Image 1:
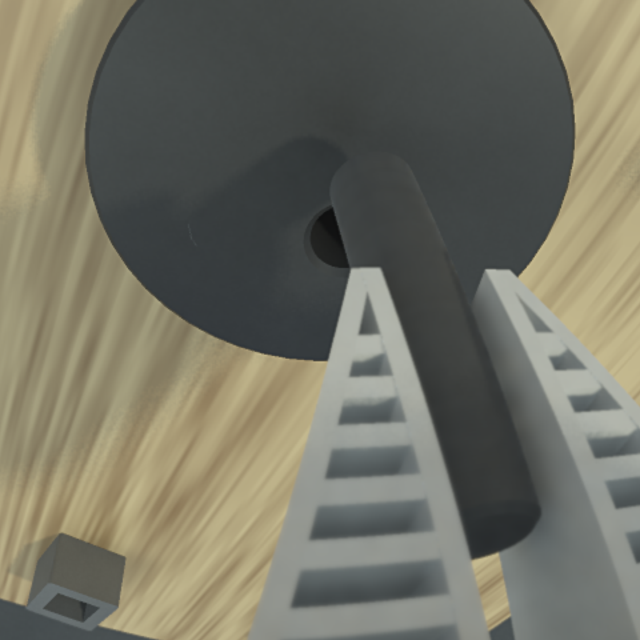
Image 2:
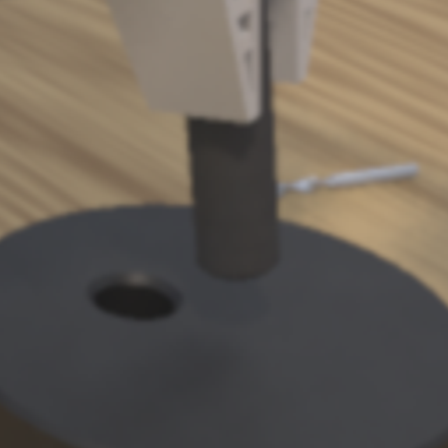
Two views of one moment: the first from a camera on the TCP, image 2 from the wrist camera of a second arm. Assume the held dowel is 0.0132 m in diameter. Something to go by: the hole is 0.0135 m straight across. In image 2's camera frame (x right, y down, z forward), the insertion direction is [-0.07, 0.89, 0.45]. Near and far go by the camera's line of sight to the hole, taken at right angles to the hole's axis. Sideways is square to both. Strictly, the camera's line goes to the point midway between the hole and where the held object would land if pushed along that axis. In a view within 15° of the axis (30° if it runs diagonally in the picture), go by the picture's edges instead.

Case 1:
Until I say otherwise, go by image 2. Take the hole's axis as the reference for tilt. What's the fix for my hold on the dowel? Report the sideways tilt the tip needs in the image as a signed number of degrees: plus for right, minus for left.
-11°
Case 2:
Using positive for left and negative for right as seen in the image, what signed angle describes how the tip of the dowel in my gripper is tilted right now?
-11°
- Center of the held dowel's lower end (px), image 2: (238, 263)
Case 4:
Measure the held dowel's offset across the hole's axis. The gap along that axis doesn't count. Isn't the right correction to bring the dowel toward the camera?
No
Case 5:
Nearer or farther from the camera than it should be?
nearer
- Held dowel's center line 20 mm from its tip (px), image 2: (231, 142)
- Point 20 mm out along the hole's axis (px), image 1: (362, 305)
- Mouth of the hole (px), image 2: (135, 295)
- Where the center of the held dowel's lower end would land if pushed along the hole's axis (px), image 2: (227, 331)
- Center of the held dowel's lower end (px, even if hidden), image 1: (371, 184)
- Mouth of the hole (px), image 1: (347, 240)
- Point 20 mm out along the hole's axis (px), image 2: (148, 184)
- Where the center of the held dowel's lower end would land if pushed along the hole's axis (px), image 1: (359, 153)
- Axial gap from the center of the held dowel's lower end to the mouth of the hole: 12 mm
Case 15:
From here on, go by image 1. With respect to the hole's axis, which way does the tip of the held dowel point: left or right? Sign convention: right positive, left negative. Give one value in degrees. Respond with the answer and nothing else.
-1
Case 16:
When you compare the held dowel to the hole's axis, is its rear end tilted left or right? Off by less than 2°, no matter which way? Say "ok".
ok
